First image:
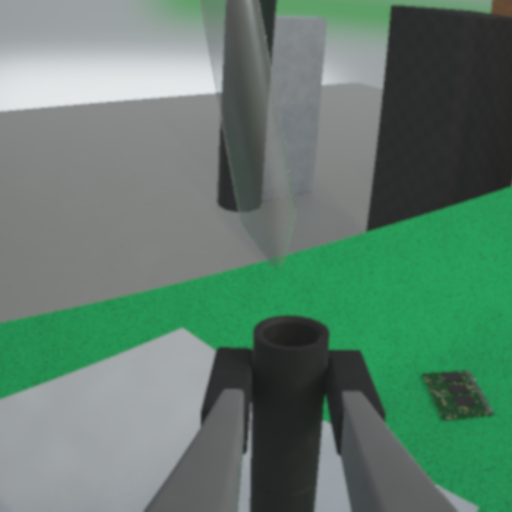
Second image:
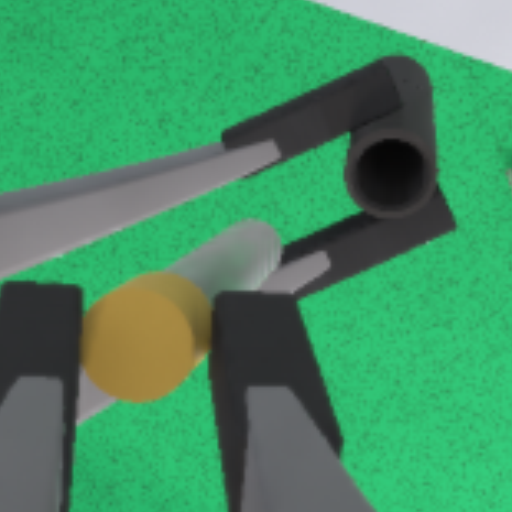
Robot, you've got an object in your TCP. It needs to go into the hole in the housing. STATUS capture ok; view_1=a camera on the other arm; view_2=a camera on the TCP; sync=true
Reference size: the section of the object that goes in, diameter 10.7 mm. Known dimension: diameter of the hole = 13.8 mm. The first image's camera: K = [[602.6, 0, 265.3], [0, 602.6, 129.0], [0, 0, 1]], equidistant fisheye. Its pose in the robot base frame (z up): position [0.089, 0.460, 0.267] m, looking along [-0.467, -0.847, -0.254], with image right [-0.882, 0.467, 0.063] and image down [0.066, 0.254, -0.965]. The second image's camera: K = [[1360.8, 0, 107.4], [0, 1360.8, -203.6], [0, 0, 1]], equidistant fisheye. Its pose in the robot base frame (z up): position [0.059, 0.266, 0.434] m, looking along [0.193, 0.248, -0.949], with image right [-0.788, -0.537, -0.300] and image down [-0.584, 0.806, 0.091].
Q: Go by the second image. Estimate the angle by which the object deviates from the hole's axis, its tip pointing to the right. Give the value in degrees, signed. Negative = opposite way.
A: 4

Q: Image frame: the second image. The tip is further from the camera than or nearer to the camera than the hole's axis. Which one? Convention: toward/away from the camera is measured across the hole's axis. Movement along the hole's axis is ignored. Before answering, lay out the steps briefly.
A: The second image: tip at [258, 242], hole at [391, 173]
The first image: tip at [277, 264], hole at [291, 331]
Let g be the gap along the axis, d the offset away from the second image's camera, and s the offset to the right in the second image
s ≈ -21.6 mm
In the second image it looks 13.4 mm out along the axis: 0.28 g + 0.95 d + 0.14 s = 13.4
In the first image it looks 12.7 mm out along the axis: 0.89 g - 0.24 d + 0.39 s = 12.7
Solving: g = 26.3 mm, d = 9.5 mm
Final answer: Further

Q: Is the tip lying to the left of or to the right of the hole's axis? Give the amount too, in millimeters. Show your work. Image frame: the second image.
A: Tip at [258, 242], hole at [391, 173]
Gap along the axis ≈ 26.3 mm
Pushed straight in, it lands at [273, 199]
Its miss has a component of 110.4 px to the left
Scale that way ≈ 5.12 px/mm
Offset = 110.4 / 5.12 = 21.6 mm
Final answer: Left, 21.6 mm

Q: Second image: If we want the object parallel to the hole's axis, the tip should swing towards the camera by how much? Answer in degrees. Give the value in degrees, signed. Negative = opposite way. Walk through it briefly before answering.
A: Tip at [258, 242]
50 mm back along its center line: [211, 282]
If it were straight, that would be at [219, 353]
The difference has a component of 64.7 px nearer to the camera
At about 6.34 px/mm, that's 64.7 / 6.34 = 10.2 mm
Its tail end leans asin(10.2 / 50) = 12° that way, so its tip points further from the camera
Final answer: 12
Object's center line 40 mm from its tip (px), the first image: [238, 54]
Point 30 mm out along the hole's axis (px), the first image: [296, 212]
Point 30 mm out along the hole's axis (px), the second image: [388, 221]
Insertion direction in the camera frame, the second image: [0.22, -0.01, 0.98]
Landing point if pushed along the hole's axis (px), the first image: [273, 381]
